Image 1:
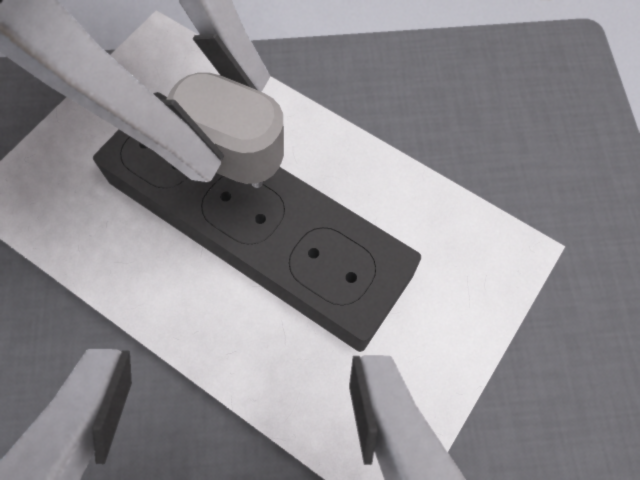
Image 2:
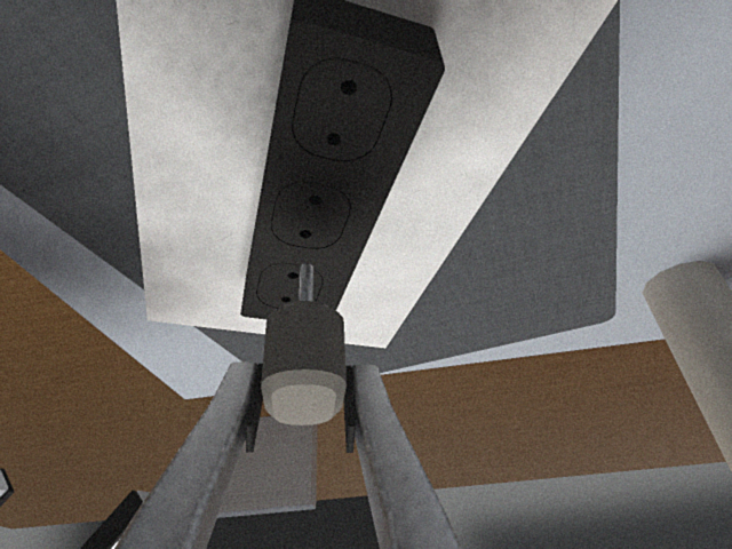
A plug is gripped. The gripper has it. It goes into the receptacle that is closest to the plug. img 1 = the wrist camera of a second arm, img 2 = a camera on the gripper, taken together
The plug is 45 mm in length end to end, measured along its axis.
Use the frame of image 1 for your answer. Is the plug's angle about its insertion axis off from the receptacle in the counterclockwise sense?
Yes.

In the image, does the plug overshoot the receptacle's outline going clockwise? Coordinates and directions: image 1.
No.

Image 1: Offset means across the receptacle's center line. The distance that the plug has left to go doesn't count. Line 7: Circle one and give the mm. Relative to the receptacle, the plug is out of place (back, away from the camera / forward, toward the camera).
Forward, toward the camera, 1 mm

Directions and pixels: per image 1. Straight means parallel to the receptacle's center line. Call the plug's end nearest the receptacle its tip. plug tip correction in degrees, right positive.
3

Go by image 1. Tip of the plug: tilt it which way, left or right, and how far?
3° to the right

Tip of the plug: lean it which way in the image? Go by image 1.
Right
